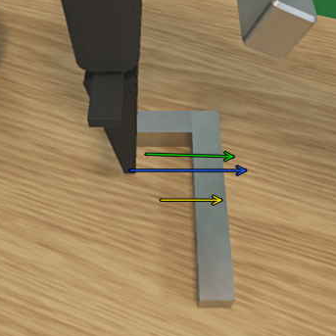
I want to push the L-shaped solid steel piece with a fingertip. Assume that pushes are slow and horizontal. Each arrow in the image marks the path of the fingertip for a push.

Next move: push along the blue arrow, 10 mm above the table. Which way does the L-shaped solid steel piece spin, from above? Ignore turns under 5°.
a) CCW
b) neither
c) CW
c
